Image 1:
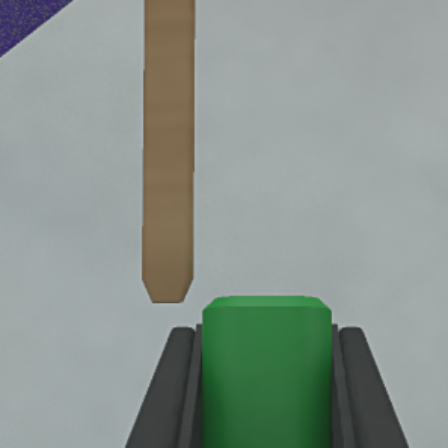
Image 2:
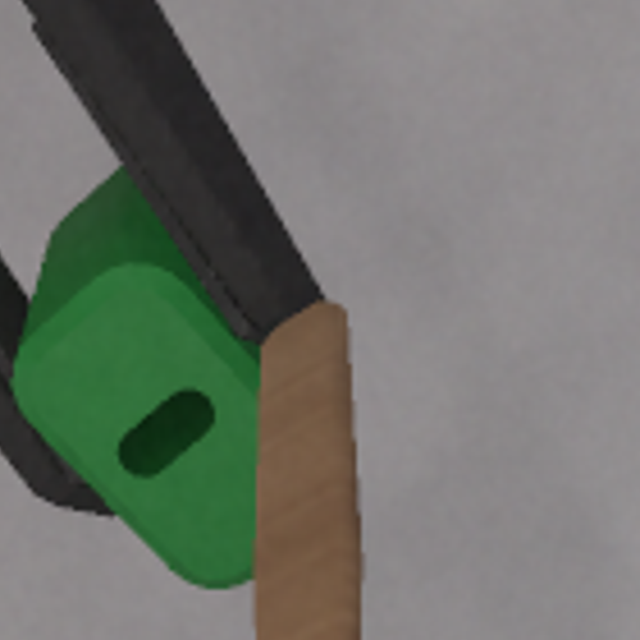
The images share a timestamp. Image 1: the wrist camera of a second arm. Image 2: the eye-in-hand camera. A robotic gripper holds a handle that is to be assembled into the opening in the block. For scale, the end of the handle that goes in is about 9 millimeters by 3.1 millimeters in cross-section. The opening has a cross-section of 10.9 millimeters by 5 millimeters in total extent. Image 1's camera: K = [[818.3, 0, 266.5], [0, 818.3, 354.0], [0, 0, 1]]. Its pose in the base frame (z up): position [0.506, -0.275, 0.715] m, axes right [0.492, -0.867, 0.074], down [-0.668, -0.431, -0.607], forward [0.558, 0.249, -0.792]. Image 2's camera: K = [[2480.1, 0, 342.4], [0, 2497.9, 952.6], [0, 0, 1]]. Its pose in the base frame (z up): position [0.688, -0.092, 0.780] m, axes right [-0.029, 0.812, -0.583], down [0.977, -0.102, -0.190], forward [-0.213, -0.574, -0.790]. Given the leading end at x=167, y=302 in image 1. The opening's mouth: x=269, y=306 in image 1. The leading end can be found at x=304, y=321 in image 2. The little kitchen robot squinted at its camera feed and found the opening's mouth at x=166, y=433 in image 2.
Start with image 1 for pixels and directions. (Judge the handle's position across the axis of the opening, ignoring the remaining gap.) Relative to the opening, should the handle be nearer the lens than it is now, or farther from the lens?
Nearer

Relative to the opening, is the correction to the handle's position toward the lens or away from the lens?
Toward the lens

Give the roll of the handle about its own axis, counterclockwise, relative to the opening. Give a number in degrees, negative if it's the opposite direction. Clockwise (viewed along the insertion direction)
-9
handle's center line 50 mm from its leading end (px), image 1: x=169, y=16
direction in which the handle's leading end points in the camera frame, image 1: [0.00, 1.00, -0.06]
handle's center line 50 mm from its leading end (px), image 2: x=307, y=532
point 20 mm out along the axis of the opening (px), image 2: x=156, y=514
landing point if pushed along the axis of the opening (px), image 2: x=304, y=319
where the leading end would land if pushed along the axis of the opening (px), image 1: x=167, y=306

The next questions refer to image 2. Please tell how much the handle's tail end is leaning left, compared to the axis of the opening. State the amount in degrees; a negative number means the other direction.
0

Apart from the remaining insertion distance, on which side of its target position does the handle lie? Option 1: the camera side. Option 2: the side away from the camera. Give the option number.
1

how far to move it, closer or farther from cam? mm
farther, 12.1 mm
